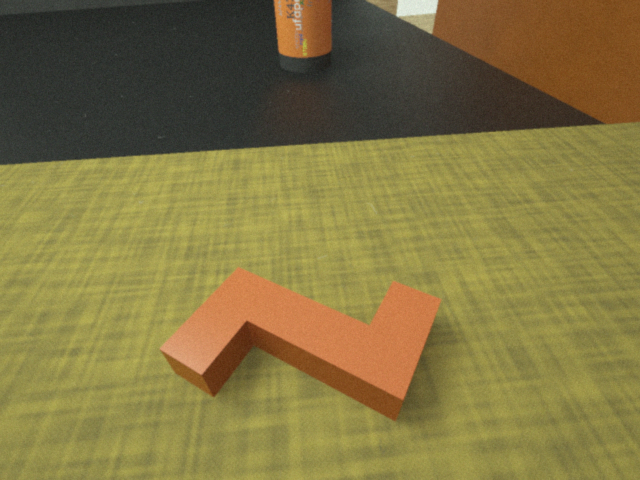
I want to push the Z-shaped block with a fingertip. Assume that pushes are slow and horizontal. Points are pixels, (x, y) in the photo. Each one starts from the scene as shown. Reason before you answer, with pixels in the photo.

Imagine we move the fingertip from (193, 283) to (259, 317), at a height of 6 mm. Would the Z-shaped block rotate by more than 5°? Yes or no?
Center of mass: (308, 336)
The line of the push goes through the center of mass.
That leaves almost no lever to turn it.
Answer: No

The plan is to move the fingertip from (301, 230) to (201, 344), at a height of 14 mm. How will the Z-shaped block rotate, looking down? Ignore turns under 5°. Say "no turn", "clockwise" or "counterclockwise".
Center of mass: (308, 336)
Looking along the push, its line passes 31 mm right of the center of mass.
Pushing on the right turns it counterclockwise.
Answer: counterclockwise

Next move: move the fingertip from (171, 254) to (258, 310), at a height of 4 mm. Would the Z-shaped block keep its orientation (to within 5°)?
Center of mass: (308, 336)
The line of the push goes through the center of mass.
That leaves almost no lever to turn it.
Answer: Yes.
